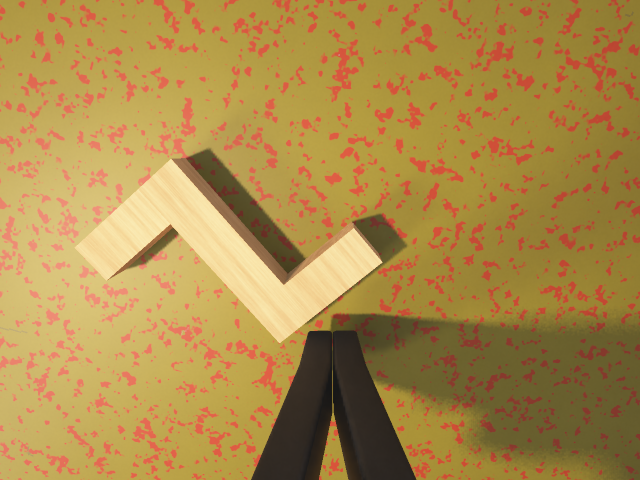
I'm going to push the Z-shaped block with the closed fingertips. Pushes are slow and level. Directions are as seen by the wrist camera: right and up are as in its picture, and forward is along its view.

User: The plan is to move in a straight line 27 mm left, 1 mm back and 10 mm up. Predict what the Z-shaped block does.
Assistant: It slides, and turns clockwise by about 15° (seen from above).
